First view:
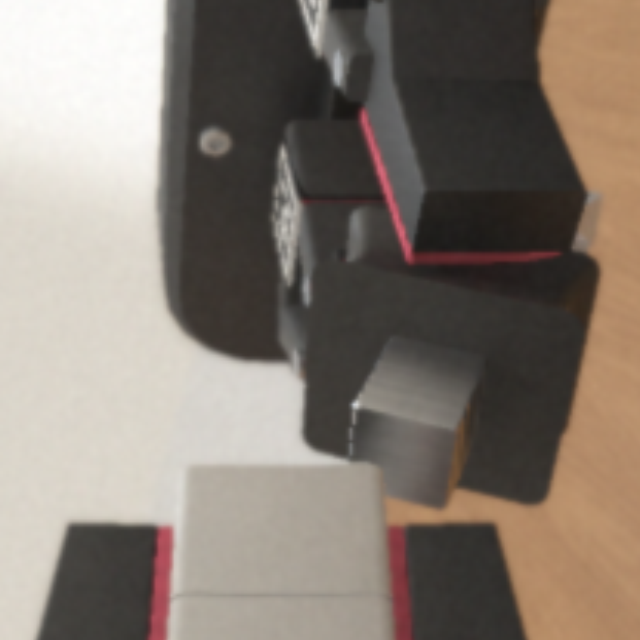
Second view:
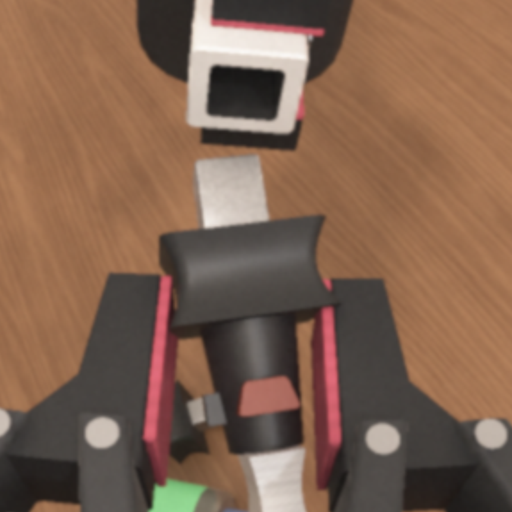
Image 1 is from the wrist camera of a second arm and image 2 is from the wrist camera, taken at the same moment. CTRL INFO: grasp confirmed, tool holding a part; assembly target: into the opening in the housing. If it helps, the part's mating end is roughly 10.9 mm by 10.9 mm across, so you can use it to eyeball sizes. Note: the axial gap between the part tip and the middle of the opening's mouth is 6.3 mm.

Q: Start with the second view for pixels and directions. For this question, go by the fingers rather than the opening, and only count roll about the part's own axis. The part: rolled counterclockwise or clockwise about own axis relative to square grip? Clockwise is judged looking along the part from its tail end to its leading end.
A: Clockwise
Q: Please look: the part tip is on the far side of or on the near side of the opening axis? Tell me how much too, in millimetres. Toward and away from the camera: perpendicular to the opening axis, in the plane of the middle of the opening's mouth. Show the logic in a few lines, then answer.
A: The second view: leading end at [224, 166], opening at [244, 93]
The first view: leading end at [400, 459], opening at [281, 523]
Let g be the gap along the axis, d the offset away from the second view's camera, and s the offset to the right in the second view
s ≈ -3.0 mm
In the second view it looks 12.7 mm out along the axis: 0.71 g + 0.7 d + 0.01 s = 12.7
In the first view it looks 11.9 mm across the axis (right is positive): 1.0 d - 0.07 s = 11.9
Solving: g = 6.4 mm, d = 11.7 mm
Final answer: Far side, 11.7 mm
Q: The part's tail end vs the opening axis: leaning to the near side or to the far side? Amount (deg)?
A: Far side, 21 deg
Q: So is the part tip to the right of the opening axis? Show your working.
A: Leading end at [224, 166], opening at [244, 93]
Gap along the axis ≈ 6.3 mm
Pushed straight in, it lands at [225, 139]
Its miss has a component of 17.5 px left
Scale that way ≈ 5.78 px/mm
Offset = 17.5 / 5.78 = 3.0 mm
Final answer: No
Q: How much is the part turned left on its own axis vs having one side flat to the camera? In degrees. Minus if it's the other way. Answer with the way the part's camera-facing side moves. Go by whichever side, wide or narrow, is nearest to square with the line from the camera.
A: -7
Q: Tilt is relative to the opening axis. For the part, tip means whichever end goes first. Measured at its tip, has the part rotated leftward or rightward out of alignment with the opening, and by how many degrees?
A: Leftward, 10°
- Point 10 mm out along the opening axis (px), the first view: [281, 447]
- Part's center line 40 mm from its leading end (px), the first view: [484, 278]
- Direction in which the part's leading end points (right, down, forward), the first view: [-0.34, 0.48, -0.81]
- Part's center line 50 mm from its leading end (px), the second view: [267, 458]
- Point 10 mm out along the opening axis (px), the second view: [243, 139]
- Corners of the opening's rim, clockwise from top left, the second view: [210, 63], [286, 70], [276, 121], [205, 116]
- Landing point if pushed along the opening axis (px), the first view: [404, 508]
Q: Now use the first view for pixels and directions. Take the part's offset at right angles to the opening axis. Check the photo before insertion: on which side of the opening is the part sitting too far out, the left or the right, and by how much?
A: The right, 12.0 mm
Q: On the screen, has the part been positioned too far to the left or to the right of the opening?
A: It has been positioned too far to the right.
